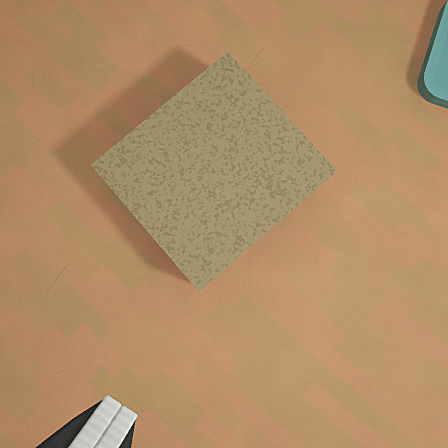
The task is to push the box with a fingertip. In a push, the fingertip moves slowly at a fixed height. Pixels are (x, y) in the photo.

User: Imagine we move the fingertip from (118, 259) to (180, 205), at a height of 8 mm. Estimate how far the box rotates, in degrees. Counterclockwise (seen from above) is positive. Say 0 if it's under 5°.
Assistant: 0

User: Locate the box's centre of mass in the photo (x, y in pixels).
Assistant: (214, 174)
